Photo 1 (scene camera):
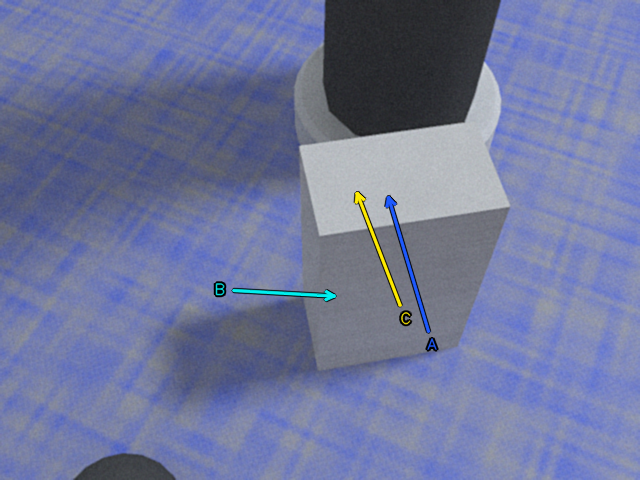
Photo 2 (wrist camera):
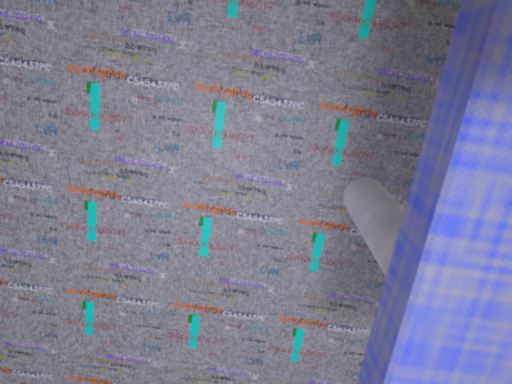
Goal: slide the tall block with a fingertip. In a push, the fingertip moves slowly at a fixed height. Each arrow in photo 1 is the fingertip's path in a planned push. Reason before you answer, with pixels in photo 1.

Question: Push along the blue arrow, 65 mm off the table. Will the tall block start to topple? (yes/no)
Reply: Center of mass: (388, 259)
Path: (428, 331) to (388, 197)
The push is 65 mm up, and the edge of the base is 16 mm past the center of mass.
Tipping takes table friction over about 0.2, and most tables have more.
Answer: yes
